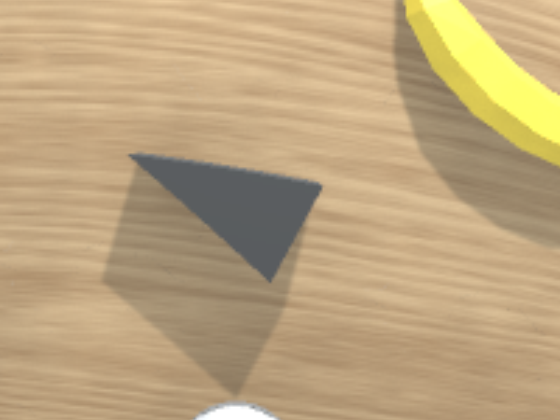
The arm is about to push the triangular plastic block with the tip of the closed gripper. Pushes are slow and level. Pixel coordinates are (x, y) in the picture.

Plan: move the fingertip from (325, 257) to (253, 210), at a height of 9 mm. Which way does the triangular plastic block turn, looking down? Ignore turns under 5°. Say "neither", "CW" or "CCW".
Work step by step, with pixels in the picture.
In the picture, it goes mostly left.
The center of mass is at (241, 203).
The push's line passes through the center of mass.
Pushing left, through the center of mass, slides it with almost no turn.
Answer: neither
